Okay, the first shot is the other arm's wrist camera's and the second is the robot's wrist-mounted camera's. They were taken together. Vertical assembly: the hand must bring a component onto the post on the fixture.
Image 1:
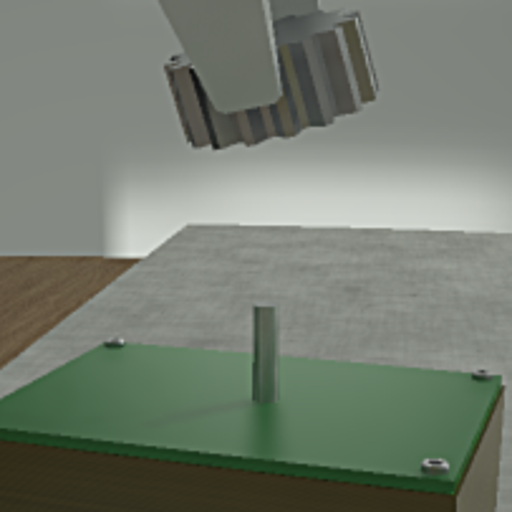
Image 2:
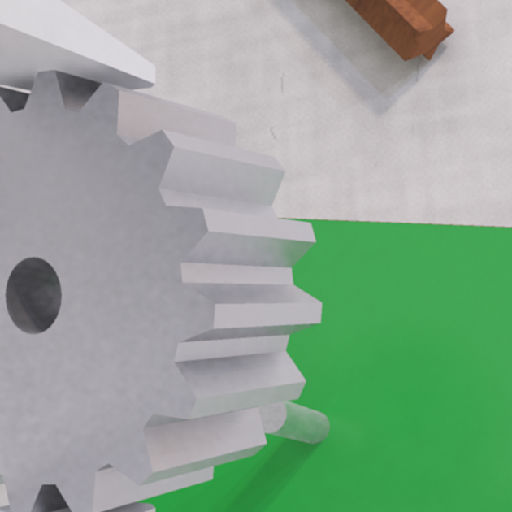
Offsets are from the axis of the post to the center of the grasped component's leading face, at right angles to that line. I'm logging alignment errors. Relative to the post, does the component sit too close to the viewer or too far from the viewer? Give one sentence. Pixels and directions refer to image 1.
It sits too far from the viewer.
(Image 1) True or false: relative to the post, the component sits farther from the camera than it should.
True
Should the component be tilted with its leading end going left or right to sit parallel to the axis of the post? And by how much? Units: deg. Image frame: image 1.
Left, 15°
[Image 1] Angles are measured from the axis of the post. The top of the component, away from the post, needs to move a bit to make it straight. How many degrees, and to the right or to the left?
15° to the right
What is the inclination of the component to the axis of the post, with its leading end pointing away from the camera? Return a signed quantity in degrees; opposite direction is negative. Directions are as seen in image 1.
10
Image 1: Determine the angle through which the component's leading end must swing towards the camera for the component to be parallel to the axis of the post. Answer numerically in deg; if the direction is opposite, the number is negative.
10
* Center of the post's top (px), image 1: [266, 304]
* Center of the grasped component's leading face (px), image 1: [282, 114]
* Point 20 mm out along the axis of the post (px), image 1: [265, 231]
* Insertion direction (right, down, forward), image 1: [0.03, 0.95, 0.30]
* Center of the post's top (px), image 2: [269, 414]
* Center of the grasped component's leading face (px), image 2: [158, 295]
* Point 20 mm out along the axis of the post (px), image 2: [226, 402]
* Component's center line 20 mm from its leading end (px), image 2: [48, 295]
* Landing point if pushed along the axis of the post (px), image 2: [284, 354]
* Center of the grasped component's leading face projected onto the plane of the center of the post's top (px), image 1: [283, 296]
